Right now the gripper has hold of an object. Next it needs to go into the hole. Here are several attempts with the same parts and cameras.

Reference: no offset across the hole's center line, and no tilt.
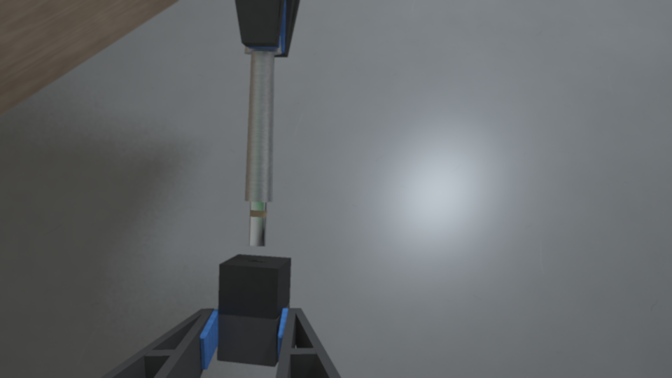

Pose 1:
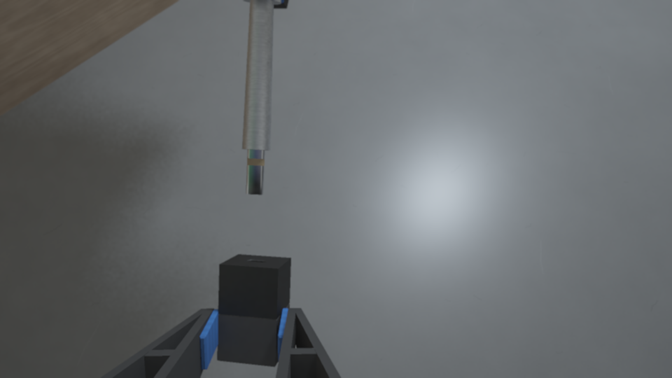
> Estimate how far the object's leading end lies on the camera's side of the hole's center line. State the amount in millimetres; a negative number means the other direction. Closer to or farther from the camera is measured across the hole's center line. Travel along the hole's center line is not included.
-1.4
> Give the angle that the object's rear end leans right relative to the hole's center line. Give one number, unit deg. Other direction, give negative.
0.6
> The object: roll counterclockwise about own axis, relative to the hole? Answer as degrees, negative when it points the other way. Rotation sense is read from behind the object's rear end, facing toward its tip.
12.4
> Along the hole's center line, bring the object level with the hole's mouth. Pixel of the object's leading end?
(252, 259)
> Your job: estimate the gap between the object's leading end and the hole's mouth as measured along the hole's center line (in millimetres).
18.9 mm

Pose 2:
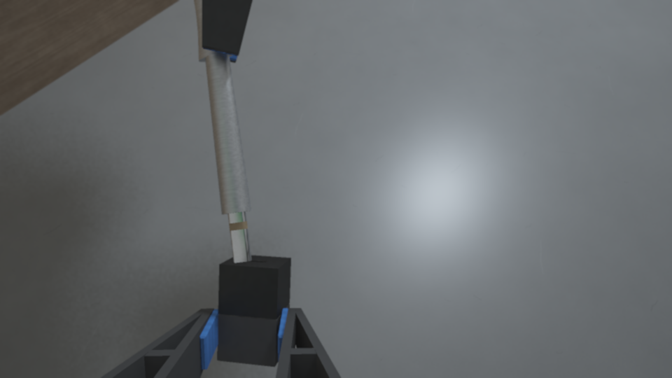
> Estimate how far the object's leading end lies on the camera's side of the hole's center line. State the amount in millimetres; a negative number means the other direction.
10.4
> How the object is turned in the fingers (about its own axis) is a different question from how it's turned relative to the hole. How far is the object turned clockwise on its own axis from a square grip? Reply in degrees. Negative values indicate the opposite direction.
28.9
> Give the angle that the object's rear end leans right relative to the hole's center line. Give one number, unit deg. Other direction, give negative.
-8.6
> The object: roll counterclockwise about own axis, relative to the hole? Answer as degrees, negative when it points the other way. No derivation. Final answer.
-4.5
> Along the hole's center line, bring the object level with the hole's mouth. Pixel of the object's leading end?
(242, 270)
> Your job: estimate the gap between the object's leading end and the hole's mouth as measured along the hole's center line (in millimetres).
2.3 mm

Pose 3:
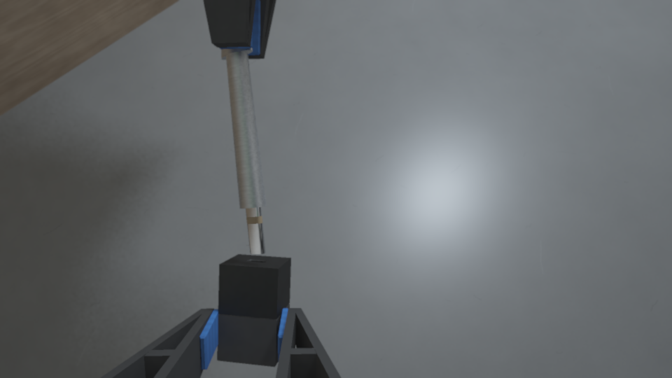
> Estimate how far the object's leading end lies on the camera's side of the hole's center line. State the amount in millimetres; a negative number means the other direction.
5.0
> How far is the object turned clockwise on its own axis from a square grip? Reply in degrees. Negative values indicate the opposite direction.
20.1
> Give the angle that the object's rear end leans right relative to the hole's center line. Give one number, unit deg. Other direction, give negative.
-7.6
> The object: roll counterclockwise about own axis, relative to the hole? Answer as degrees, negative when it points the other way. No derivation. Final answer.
-20.2
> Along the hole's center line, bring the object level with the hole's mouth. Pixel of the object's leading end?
(257, 265)
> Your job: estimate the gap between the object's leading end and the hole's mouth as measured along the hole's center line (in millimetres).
3.2 mm

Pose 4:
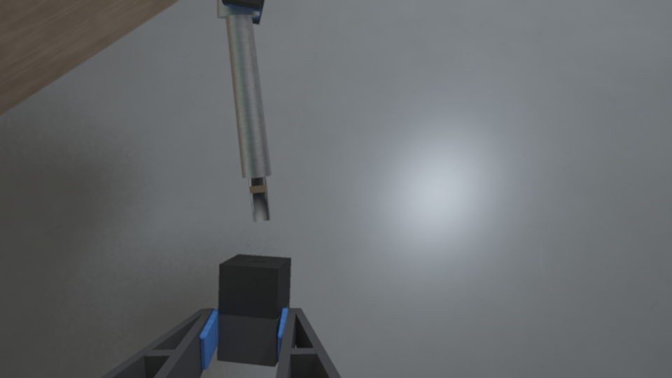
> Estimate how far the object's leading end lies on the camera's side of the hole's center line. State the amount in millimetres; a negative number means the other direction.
1.0
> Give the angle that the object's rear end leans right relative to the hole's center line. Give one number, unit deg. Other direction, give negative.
-7.8
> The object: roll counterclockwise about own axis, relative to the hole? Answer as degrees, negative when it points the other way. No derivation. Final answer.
15.1
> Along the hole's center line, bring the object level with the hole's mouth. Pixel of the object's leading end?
(260, 261)
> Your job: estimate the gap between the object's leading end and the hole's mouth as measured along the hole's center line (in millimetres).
11.8 mm
